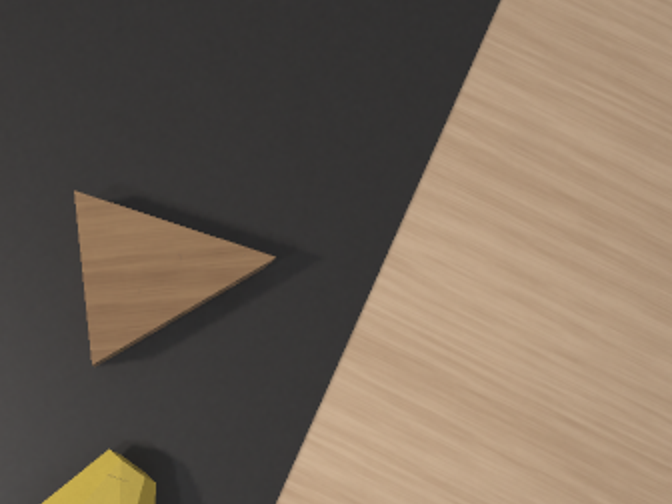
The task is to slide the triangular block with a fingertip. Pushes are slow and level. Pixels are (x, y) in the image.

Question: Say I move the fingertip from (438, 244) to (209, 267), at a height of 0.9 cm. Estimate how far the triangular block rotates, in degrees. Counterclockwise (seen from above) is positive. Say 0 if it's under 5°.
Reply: 0

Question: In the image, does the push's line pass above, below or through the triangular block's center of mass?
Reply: Through it

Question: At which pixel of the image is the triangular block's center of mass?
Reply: (146, 275)

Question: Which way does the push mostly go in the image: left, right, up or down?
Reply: left
